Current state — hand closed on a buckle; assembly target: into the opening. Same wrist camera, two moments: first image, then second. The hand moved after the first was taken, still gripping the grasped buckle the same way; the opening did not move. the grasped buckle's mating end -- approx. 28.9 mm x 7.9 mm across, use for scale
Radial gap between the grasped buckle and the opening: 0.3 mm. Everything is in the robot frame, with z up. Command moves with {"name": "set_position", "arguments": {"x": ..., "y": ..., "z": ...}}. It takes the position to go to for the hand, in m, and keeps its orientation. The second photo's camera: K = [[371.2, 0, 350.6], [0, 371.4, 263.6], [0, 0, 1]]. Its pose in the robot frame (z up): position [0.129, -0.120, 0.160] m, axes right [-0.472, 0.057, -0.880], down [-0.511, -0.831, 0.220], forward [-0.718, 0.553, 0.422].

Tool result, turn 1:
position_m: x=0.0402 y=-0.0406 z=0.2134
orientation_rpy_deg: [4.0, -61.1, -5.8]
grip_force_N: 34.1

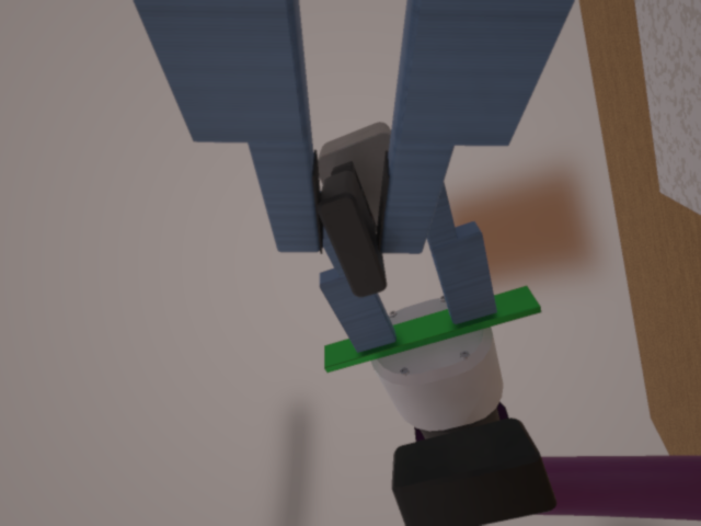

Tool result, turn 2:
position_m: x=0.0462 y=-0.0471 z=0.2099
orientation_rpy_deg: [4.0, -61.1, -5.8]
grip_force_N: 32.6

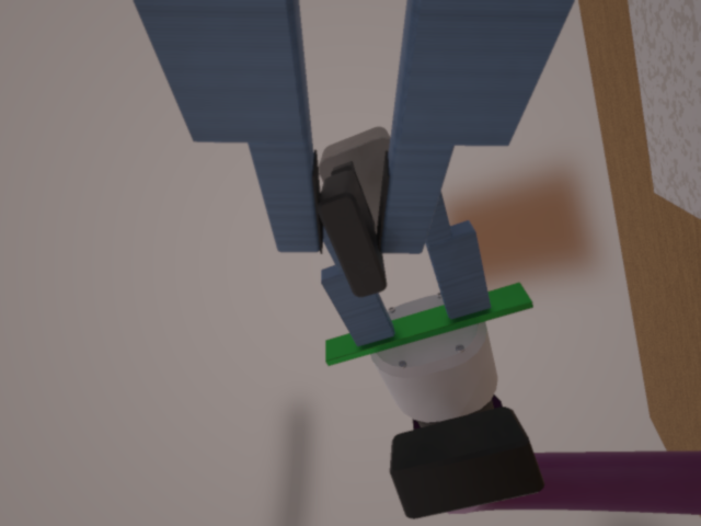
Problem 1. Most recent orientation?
[4.0, -61.1, -5.8]
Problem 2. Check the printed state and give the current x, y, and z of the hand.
x=0.0462 y=-0.0471 z=0.2099
